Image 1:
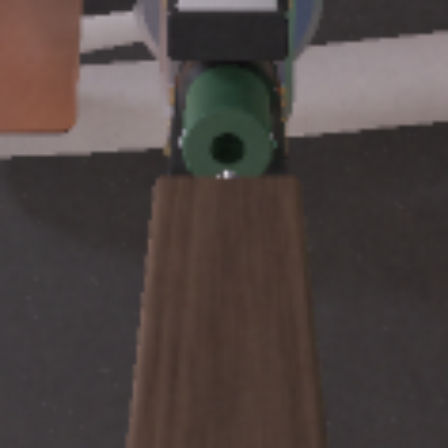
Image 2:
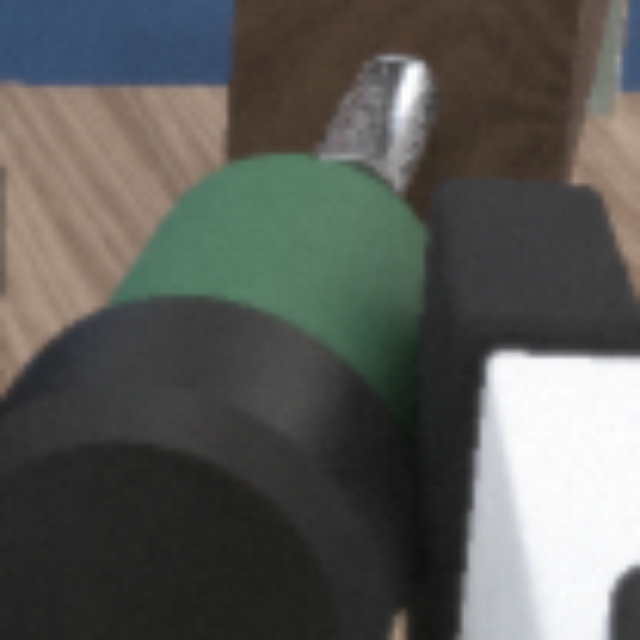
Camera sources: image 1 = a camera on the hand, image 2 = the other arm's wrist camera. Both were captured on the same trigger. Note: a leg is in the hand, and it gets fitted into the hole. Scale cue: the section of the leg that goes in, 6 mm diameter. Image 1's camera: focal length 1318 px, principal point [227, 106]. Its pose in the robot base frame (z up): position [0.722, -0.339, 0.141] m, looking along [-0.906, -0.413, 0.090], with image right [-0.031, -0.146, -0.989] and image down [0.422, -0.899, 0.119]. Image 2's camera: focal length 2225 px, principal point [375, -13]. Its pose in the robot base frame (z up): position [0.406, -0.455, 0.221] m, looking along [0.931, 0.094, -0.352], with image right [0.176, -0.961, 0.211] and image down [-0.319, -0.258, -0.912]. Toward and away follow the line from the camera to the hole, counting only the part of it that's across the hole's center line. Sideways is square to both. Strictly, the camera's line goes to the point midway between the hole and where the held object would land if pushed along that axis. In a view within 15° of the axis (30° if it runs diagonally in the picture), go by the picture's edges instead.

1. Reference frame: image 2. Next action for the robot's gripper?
It's lined up and straight, so slide it straight in.
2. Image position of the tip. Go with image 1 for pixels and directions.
[227, 185]
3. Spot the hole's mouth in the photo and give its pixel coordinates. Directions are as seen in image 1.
[227, 149]
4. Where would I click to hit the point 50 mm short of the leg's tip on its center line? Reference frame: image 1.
[227, 357]
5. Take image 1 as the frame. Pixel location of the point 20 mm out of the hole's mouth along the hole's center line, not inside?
[227, 202]
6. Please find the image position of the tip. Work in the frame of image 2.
[346, 199]
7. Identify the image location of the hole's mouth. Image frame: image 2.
[298, 296]
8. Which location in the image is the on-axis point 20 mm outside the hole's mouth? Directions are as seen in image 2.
[364, 159]
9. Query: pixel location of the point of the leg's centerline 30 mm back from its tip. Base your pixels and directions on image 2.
[423, 39]
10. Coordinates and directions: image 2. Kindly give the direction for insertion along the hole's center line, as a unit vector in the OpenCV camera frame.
[-0.17, 0.29, -0.94]
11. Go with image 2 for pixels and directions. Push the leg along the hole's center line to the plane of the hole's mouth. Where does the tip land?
[299, 297]
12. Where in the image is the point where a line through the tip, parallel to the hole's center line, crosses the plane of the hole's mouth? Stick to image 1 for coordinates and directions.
[227, 149]
